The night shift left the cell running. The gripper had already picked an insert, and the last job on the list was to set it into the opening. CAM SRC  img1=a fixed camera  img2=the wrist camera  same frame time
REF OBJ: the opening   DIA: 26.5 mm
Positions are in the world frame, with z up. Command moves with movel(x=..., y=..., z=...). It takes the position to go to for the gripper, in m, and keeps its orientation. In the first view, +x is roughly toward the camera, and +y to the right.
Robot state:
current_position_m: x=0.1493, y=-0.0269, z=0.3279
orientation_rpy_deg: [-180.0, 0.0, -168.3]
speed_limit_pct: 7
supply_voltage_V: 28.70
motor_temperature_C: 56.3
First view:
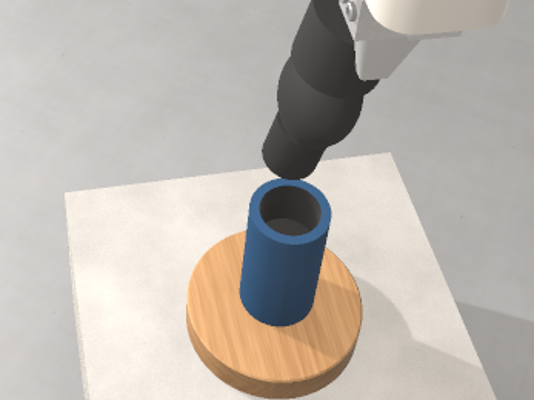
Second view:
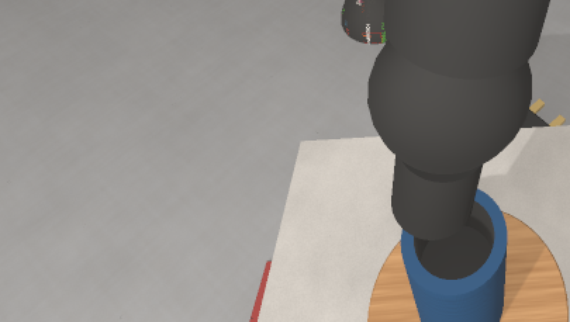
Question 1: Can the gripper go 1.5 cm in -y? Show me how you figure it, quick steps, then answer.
Now at x=0.1493, y=-0.0269, z=0.3279
Move by x=0.0000, y=-0.0150, z=0.0000
x: 0.1493 + 0.0000 = 0.1493
y: -0.0269 - 0.0150 = -0.0419
z: 0.3279 + 0.0000 = 0.3279
Final answer: movel(x=0.1493, y=-0.0419, z=0.3279)
